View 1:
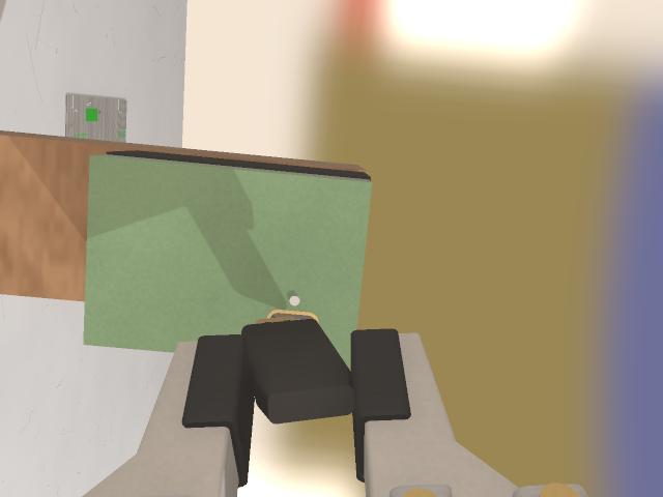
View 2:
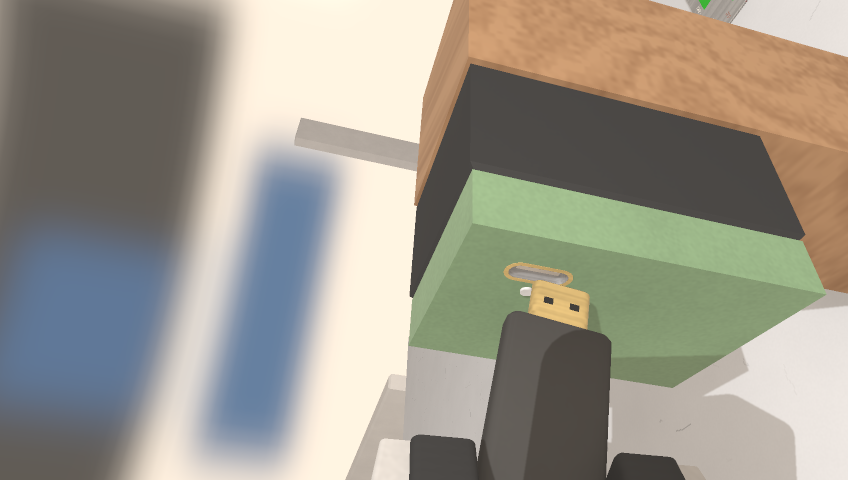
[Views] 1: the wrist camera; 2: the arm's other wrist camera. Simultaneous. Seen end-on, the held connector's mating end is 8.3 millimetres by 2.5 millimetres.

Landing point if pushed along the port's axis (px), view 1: (276, 320)
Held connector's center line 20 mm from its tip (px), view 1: (290, 357)
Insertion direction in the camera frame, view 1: [-0.01, -0.16, 0.99]
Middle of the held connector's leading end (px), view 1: (275, 323)
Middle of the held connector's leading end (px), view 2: (560, 289)
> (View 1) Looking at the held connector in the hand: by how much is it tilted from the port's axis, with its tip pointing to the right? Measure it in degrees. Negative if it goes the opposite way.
-11
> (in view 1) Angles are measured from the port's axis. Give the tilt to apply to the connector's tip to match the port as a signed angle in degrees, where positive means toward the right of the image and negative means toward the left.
+11°
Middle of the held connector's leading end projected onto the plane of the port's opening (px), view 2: (559, 278)
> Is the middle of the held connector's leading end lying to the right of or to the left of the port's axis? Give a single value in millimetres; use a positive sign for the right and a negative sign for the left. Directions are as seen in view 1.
-3.3
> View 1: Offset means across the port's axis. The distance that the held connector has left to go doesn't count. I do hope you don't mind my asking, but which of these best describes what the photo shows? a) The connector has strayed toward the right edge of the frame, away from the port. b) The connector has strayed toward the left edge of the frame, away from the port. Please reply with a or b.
b
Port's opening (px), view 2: (538, 275)
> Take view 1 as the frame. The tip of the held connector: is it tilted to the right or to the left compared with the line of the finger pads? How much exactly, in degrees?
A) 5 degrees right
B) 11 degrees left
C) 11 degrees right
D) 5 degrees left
B
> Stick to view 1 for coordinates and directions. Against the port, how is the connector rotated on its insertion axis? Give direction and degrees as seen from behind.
Anticlockwise 8°
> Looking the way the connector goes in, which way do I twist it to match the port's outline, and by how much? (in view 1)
Clockwise, 8°
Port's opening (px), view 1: (292, 321)
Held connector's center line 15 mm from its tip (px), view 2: (550, 384)
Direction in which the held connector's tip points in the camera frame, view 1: [-0.21, -0.17, 0.96]
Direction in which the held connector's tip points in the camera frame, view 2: [0.25, -0.75, 0.61]
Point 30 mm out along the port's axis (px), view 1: (283, 376)
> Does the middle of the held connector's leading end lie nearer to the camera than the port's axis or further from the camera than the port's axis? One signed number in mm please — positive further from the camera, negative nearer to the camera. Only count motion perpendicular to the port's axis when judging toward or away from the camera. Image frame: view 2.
+1.4
